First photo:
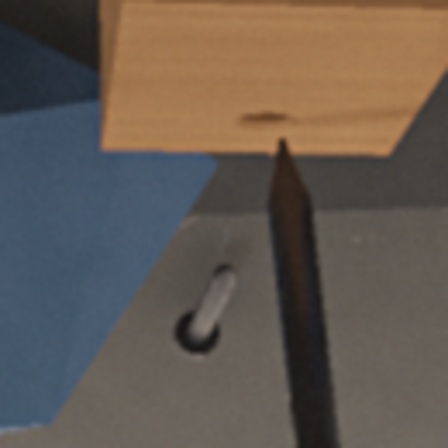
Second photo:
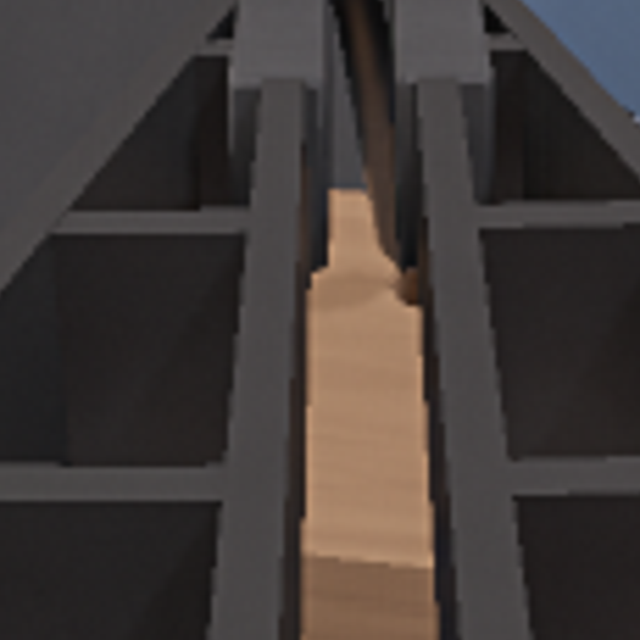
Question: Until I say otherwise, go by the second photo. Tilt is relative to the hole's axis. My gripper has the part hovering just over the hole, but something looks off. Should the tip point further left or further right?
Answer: Further left.
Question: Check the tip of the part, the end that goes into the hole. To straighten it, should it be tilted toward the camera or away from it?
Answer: Toward the camera
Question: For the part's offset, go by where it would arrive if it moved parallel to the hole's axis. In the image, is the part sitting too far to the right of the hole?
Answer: No
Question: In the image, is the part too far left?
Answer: Yes
